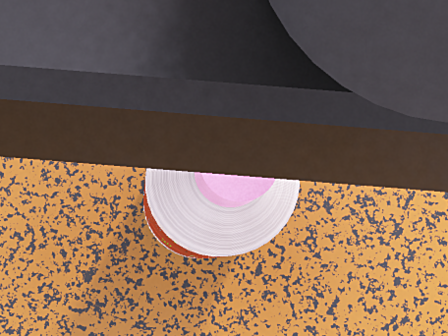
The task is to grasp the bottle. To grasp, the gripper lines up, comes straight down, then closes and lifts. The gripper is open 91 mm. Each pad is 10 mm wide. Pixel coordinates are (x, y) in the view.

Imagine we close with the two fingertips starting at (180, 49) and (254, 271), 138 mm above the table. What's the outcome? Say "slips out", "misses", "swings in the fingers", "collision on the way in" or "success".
success
